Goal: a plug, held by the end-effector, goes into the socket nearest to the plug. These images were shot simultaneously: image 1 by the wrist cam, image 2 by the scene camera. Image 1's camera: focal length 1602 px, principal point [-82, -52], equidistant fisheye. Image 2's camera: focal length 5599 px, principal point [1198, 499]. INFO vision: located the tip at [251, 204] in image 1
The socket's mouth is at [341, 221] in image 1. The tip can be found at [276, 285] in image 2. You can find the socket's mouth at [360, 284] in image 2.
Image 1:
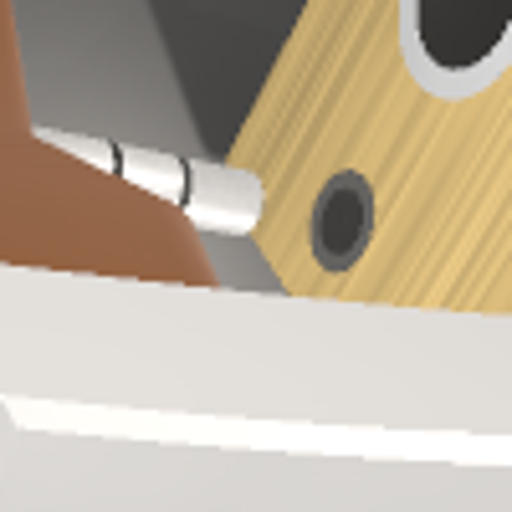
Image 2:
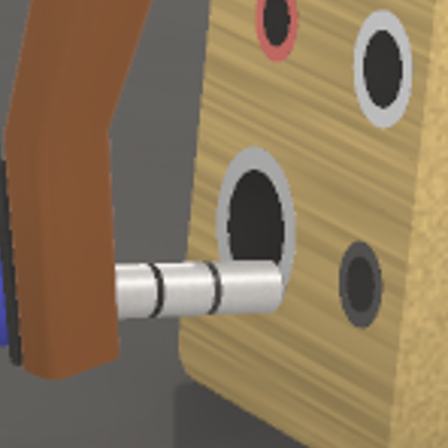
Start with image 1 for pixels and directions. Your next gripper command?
It's lined up and straight, so push it straight in.
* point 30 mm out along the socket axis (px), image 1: [85, 171]
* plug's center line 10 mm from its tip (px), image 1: [165, 187]
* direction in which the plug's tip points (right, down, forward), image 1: [0.91, 0.23, 0.34]
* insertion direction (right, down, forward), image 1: [0.91, 0.23, 0.35]
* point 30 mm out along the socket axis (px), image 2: [136, 291]
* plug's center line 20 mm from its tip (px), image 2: [125, 291]
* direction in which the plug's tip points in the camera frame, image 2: [0.79, -0.06, 0.61]
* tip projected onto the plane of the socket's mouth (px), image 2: [360, 283]
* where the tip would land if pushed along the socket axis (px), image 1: [342, 222]
